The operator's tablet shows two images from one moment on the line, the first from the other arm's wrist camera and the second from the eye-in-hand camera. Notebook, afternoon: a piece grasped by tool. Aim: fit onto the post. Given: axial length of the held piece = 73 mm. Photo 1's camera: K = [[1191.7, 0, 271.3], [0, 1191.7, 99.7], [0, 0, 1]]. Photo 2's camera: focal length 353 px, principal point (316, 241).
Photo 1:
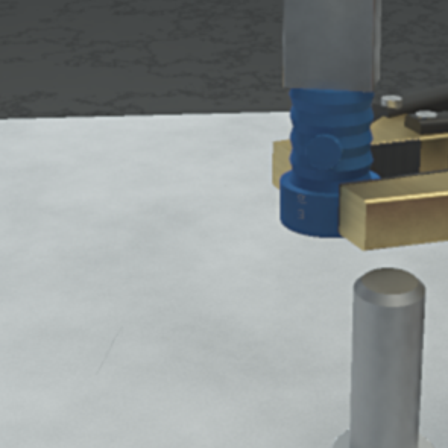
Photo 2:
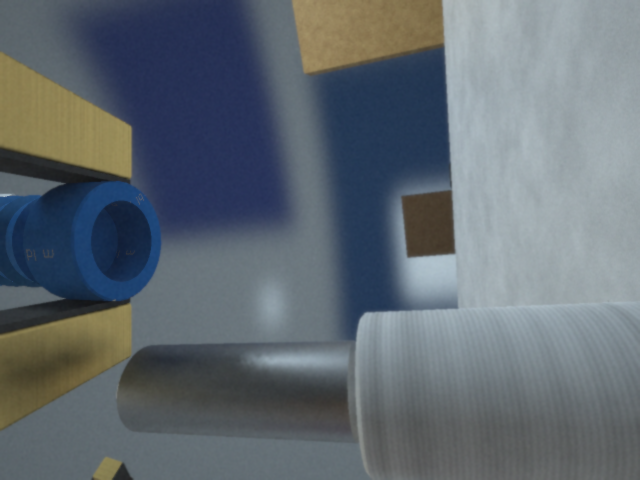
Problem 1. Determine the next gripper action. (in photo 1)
Tilt the piece's rear end 5.8° towards the camera, pivoting on its leading end. Move the piece 11.4 mm right and 21.0 mm towards the camera. Then guide it straight on.
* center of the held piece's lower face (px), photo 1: (329, 220)
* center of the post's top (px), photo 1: (389, 280)
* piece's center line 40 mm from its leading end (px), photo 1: (332, 19)
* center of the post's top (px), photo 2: (141, 386)
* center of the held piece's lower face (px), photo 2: (124, 241)
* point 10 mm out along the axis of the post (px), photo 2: (91, 386)
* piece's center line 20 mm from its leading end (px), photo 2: (27, 241)
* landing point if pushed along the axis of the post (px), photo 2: (130, 240)
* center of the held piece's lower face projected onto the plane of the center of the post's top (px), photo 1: (329, 225)
